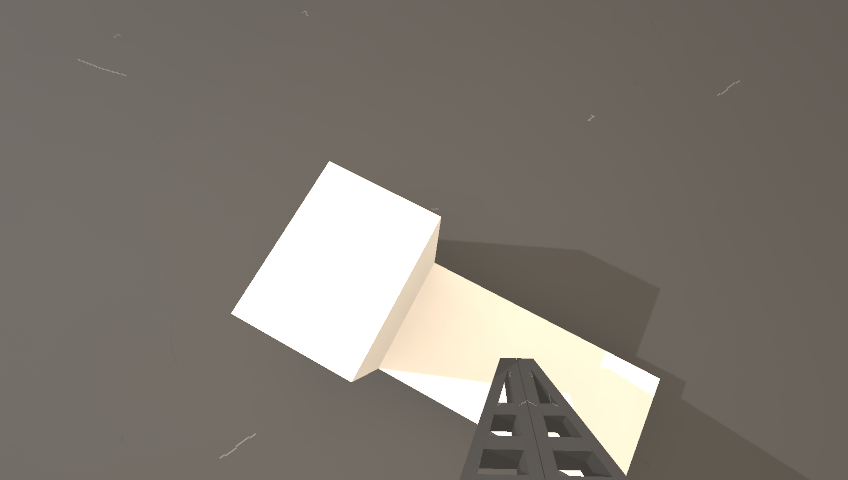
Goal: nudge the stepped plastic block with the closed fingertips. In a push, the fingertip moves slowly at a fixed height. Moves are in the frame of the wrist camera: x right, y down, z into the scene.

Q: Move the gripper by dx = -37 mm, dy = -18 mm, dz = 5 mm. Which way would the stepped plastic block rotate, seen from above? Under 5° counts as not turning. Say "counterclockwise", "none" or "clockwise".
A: none

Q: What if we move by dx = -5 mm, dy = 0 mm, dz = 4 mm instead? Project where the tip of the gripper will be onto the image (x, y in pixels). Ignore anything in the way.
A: [495, 359]
